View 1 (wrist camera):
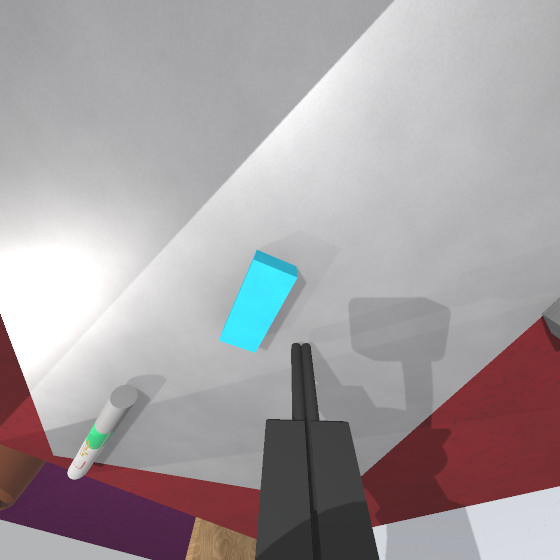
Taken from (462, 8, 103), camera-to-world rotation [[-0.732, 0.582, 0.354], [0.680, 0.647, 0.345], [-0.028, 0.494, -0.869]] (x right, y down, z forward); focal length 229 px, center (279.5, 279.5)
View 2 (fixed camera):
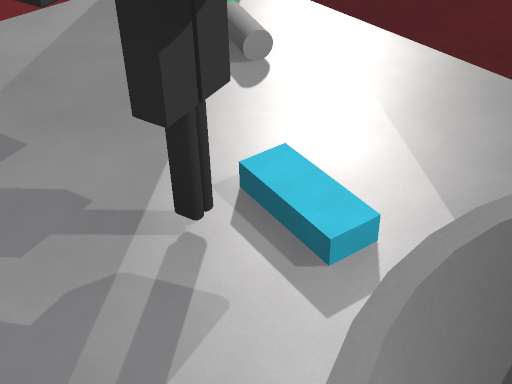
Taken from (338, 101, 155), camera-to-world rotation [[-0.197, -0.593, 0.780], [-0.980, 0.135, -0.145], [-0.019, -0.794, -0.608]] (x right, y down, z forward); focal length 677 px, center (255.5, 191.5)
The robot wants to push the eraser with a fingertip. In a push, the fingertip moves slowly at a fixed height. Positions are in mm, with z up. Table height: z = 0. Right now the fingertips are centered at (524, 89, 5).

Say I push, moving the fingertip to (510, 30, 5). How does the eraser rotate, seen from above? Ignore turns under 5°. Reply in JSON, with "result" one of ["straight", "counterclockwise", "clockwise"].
{"result": "counterclockwise"}

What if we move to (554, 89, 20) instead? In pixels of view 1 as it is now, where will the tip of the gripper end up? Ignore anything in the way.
(261, 392)
